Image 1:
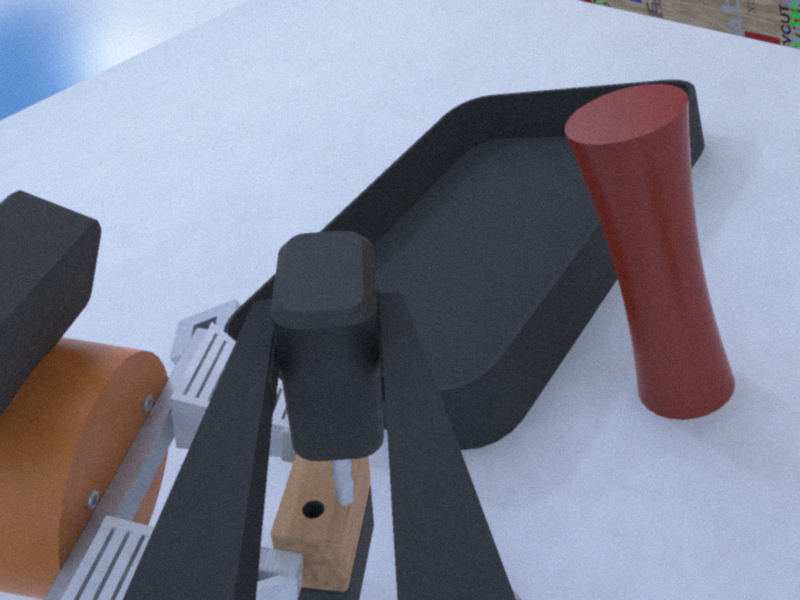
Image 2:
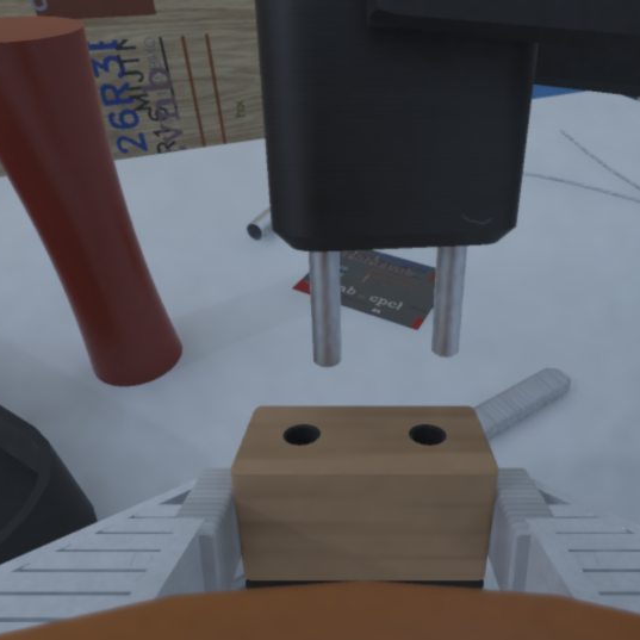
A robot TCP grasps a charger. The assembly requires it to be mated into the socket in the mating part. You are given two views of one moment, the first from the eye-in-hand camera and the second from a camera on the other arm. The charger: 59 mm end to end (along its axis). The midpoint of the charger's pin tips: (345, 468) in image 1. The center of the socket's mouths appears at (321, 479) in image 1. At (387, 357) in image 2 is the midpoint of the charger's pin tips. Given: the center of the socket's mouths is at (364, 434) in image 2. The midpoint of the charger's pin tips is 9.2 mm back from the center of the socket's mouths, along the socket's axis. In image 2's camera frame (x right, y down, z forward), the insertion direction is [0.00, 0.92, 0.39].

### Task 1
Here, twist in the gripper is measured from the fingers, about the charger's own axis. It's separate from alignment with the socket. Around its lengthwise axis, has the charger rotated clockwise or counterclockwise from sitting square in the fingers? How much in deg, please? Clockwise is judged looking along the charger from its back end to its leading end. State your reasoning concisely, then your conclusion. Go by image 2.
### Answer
Across its leading end, its midline runs from (314, 363) to (456, 352)
Square in the fingers, that would run from (314, 363) to (456, 352)
So it's rolled about 0°
So: 0°
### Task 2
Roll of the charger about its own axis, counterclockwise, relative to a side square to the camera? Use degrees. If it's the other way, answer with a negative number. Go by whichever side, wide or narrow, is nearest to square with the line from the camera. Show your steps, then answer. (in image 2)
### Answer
Across its leading end, its midline runs from (314, 363) to (456, 352)
Square to the camera, that would run from (314, 356) to (461, 359)
So it's rolled about 14° counterclockwise
So: 14
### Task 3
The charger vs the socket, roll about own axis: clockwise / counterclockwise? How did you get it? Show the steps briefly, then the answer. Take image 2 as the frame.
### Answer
Across its leading end, its midline runs from (314, 363) to (456, 352)
Matched to the socket, that would run from (314, 357) to (460, 357)
So it's rolled about 11° counterclockwise
So: counterclockwise
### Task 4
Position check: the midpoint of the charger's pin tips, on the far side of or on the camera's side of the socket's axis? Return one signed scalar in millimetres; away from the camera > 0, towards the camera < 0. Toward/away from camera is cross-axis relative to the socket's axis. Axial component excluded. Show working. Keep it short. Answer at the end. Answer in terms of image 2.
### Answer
Image 2: leading end at (387, 357), socket at (364, 434)
Image 1: leading end at (345, 468), socket at (321, 479)
Let g be the gap along the axis, d the offset away from image 2's camera, and s the offset to the right in image 2
s ≈ 3.4 mm
In image 2 it looks 11.9 mm out along the axis: 0.83 g + 0.55 d - 0.02 s = 11.9
In image 1 it looks 6.1 mm across the axis (right is positive): 0.94 d - 0.34 s = 6.1
Solving: g = 9.3 mm, d = 7.7 mm
So: 7.7
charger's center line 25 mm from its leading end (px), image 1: (337, 393)
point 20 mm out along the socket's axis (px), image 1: (313, 424)
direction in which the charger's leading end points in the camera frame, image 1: [0.03, 0.81, 0.59]
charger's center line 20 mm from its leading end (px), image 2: (390, 229)
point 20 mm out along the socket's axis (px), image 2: (364, 308)
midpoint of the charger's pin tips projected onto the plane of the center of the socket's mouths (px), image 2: (386, 408)
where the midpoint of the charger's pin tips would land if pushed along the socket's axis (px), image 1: (348, 493)
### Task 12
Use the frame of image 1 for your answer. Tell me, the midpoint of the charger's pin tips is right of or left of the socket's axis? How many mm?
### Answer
6.2 mm right
